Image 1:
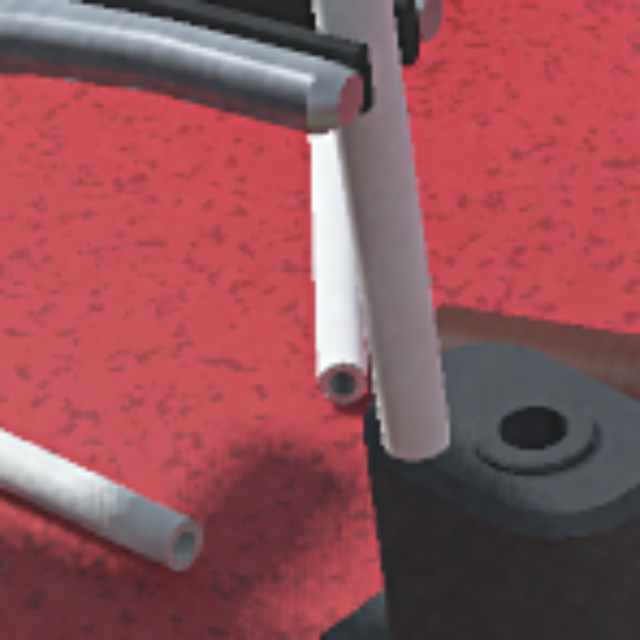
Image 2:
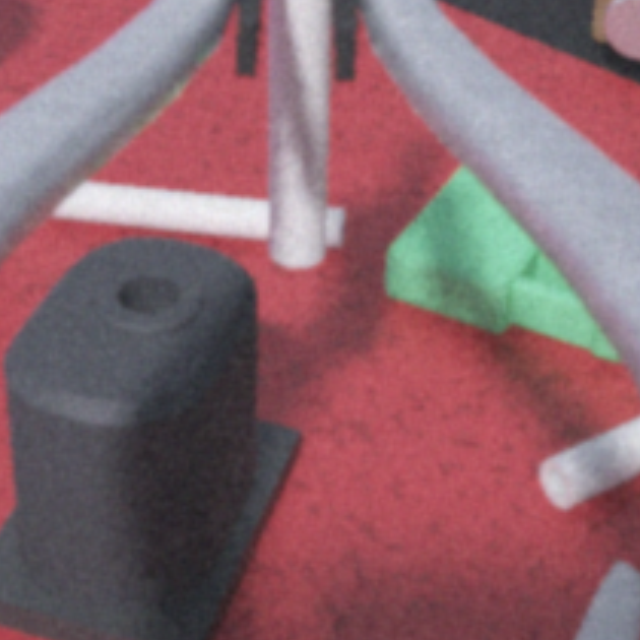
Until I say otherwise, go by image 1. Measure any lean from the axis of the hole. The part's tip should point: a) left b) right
a
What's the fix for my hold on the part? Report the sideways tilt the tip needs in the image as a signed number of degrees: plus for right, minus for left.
-1.5°
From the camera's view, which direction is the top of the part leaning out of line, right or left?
Left
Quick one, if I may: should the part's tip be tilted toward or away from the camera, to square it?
Away
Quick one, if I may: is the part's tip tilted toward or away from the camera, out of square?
Toward
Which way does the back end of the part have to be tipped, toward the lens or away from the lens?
Toward the lens
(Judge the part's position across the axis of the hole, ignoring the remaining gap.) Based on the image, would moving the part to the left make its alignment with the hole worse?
Yes
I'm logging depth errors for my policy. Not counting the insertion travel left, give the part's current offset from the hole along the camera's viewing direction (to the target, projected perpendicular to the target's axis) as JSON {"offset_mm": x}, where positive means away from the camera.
{"offset_mm": -14}
